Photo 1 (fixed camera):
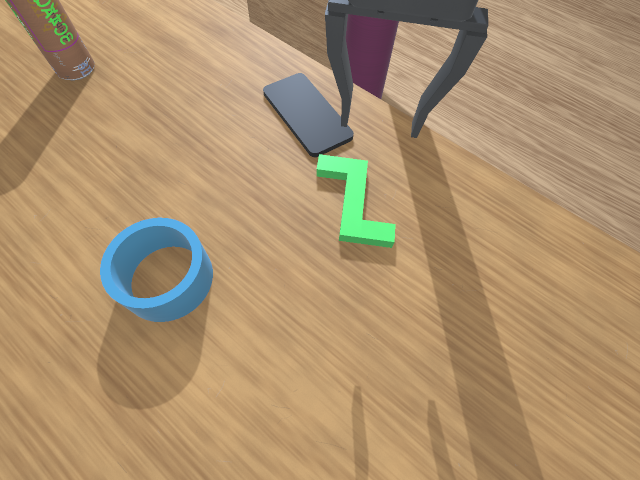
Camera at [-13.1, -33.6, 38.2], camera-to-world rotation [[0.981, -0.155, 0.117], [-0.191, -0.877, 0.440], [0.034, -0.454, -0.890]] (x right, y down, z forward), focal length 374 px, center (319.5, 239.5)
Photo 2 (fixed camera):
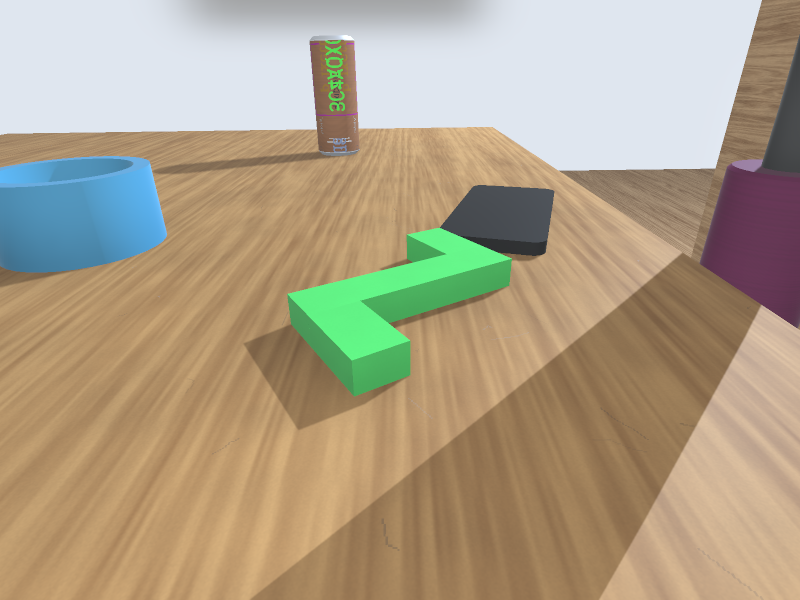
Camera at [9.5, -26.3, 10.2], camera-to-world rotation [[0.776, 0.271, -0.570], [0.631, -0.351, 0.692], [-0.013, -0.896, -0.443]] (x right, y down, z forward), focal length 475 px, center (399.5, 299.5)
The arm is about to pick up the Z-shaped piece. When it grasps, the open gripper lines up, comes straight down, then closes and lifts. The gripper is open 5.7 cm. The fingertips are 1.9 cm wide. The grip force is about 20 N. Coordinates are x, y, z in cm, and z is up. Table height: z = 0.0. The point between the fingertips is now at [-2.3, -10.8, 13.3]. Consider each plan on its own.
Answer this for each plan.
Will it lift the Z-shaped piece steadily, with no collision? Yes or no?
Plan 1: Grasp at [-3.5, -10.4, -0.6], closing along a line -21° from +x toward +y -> No
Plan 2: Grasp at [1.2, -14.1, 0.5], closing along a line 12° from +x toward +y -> No
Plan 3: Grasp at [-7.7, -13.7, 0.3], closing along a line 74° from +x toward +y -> No
